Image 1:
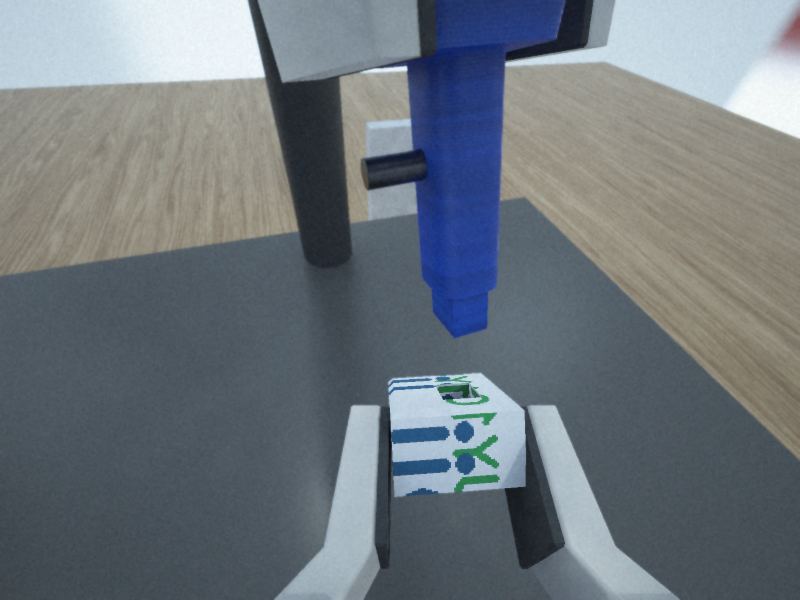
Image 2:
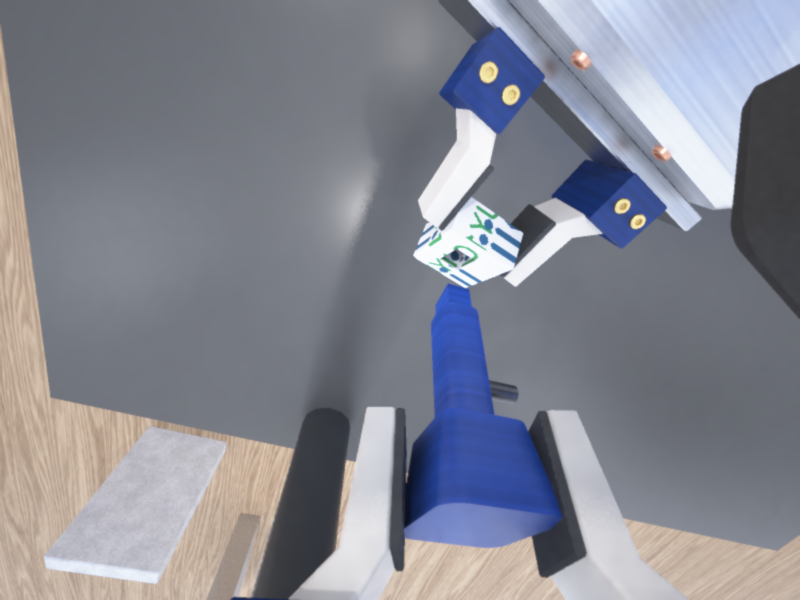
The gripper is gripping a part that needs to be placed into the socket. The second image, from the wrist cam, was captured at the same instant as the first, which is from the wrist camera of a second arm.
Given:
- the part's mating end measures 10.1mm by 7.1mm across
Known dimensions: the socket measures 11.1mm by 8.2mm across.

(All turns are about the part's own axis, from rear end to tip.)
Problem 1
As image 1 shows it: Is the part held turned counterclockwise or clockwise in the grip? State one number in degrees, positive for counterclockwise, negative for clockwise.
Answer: -20
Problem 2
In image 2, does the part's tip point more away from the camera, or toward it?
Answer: away
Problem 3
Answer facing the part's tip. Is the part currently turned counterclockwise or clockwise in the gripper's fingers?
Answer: counterclockwise
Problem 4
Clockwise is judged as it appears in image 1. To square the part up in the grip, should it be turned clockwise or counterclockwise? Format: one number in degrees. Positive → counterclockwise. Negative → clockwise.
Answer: 20
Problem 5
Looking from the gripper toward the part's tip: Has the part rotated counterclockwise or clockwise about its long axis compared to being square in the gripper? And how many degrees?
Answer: 20 degrees clockwise
